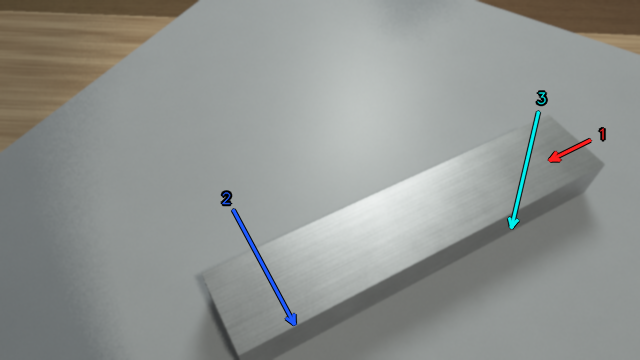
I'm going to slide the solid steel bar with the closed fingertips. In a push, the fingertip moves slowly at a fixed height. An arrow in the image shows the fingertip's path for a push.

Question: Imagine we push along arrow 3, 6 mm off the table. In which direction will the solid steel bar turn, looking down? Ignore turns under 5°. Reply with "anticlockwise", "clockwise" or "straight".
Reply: clockwise

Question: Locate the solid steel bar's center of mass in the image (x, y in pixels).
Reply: [416, 227]
